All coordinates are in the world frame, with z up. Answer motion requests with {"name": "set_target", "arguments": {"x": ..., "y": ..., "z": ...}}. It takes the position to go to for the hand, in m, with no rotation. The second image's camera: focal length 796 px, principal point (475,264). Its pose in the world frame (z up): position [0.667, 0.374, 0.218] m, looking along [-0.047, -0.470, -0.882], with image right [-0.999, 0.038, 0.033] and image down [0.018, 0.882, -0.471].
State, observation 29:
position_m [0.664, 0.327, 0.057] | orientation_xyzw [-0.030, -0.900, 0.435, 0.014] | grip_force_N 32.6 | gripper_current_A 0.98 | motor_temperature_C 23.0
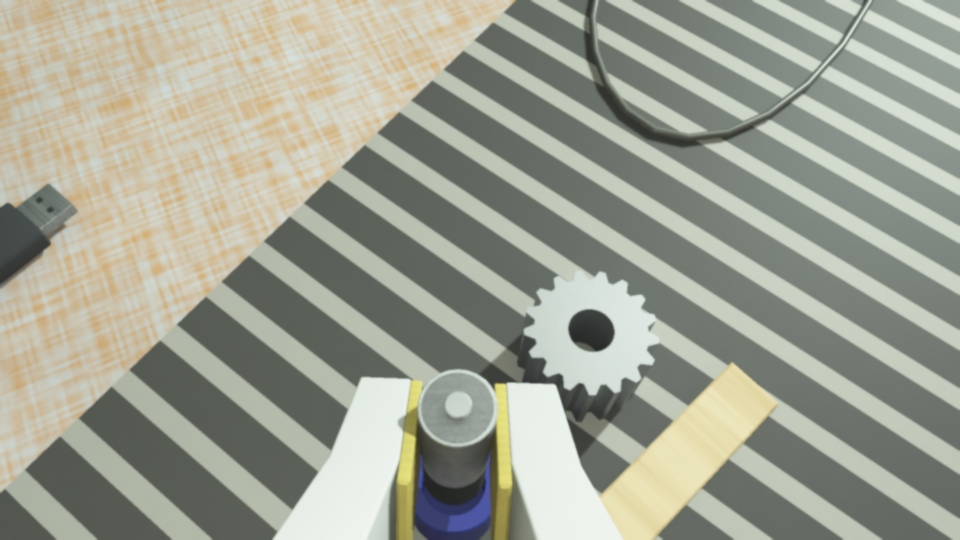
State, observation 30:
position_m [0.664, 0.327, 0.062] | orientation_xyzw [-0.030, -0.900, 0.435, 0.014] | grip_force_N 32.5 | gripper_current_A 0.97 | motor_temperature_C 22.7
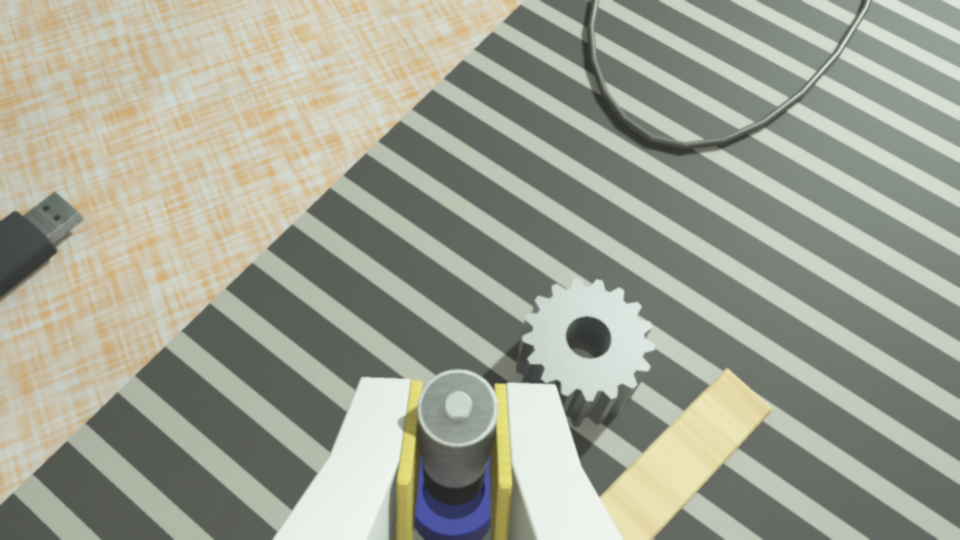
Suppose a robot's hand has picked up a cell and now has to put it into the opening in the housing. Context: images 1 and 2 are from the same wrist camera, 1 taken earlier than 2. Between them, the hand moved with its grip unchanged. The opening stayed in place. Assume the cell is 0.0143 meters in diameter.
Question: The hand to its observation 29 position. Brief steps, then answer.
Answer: Now at [0.664, 0.327, 0.062]
Move by [0.000, 0.000, -0.005]
x: 0.664 + 0.000 = 0.664
y: 0.327 + 0.000 = 0.327
z: 0.062 - 0.005 = 0.057
=> {"name": "set_target", "arguments": {"x": 0.664, "y": 0.327, "z": 0.057}}
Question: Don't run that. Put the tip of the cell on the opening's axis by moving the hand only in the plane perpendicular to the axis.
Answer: {"name": "set_target", "arguments": {"x": 0.664, "y": 0.327, "z": 0.062}}
